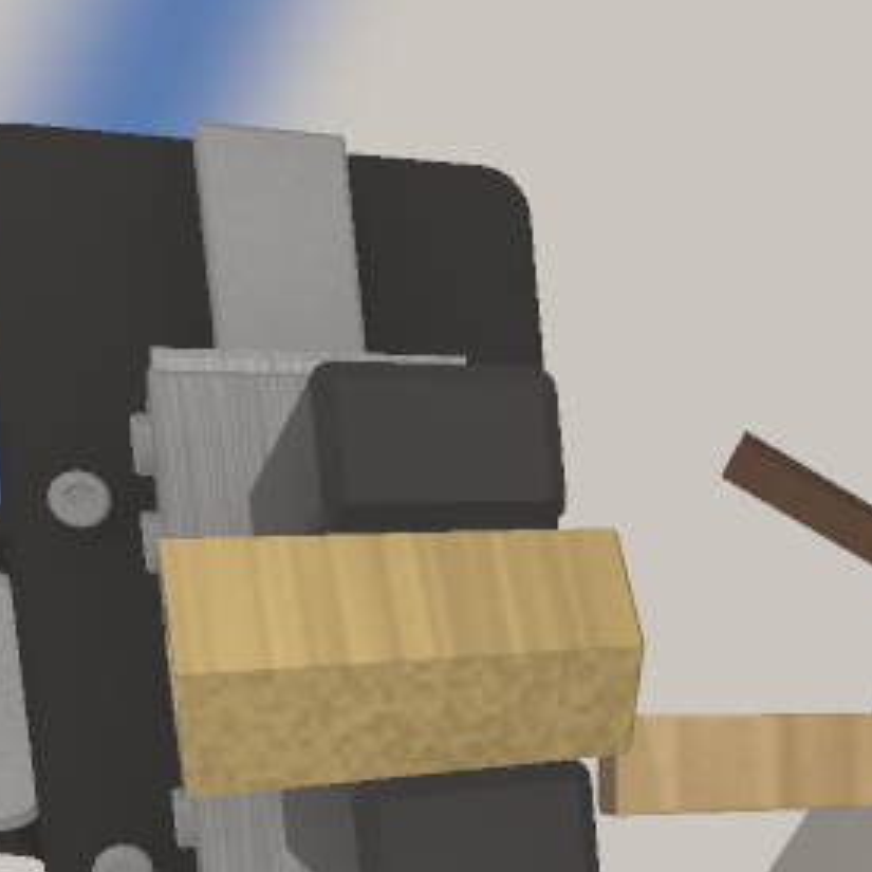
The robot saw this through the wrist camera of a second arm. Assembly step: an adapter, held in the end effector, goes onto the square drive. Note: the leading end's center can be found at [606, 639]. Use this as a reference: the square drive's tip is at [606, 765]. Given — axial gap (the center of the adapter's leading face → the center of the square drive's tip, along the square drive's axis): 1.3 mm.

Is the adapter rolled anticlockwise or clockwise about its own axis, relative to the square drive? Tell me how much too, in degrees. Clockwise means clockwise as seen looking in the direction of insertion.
23 degrees anticlockwise

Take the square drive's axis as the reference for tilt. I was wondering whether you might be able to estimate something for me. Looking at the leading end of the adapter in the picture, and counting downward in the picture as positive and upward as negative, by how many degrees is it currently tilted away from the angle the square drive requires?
-4°

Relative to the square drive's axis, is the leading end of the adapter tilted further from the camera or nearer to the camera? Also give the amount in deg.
6 degrees further

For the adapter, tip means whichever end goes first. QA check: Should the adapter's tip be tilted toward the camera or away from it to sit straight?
The tip should be tilted 6° toward the camera.

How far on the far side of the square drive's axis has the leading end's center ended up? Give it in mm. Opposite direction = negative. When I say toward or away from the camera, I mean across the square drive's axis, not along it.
-7.0

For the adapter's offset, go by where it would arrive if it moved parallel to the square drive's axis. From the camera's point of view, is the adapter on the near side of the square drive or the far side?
The near side.

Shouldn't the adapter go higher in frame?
No

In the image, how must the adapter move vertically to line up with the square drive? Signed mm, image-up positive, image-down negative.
-7.8 mm

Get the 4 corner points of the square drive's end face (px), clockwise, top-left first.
[596, 718], [615, 715], [617, 816], [598, 813]

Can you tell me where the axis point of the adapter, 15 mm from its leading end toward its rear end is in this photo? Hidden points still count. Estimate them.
[340, 656]

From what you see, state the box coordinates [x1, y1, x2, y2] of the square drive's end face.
[596, 715, 617, 816]

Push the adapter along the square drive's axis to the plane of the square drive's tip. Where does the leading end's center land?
[627, 639]
